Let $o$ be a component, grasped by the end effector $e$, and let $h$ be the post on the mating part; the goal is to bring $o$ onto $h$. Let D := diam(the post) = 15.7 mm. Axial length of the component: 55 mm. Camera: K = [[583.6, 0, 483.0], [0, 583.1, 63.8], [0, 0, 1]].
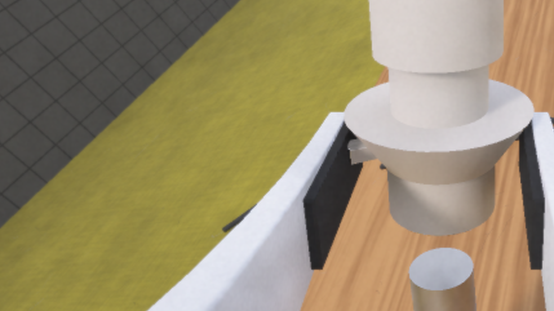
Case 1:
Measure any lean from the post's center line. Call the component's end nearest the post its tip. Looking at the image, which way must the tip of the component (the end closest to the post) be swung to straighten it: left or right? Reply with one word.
right

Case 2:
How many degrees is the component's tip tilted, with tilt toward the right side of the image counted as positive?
-3.3°

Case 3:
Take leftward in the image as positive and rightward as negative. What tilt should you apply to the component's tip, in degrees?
-3.3°

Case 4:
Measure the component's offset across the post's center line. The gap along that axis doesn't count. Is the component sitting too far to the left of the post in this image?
No
